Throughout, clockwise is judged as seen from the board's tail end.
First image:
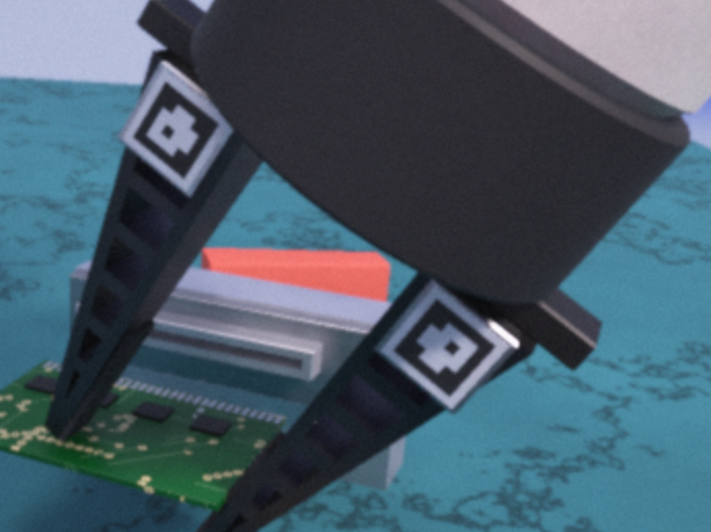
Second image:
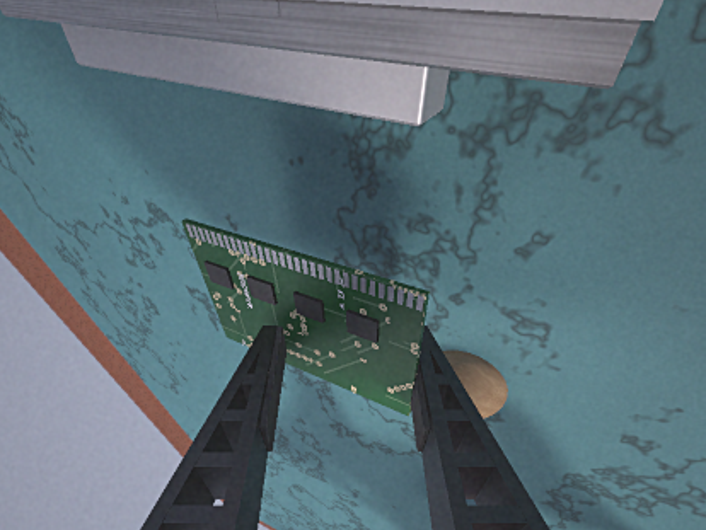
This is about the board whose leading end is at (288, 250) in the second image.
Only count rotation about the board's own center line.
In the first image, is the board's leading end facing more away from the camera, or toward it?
away
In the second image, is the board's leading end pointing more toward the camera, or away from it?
toward
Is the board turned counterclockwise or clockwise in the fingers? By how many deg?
29.7° counterclockwise
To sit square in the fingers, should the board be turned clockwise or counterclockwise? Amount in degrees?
29.7° clockwise
